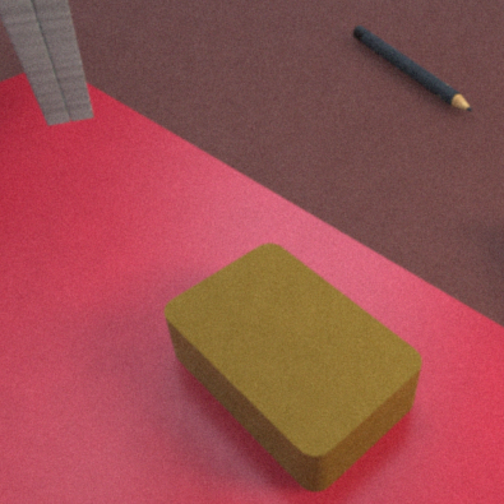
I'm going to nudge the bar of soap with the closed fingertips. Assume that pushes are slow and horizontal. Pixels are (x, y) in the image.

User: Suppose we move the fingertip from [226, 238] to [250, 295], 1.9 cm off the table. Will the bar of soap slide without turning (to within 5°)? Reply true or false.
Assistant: true
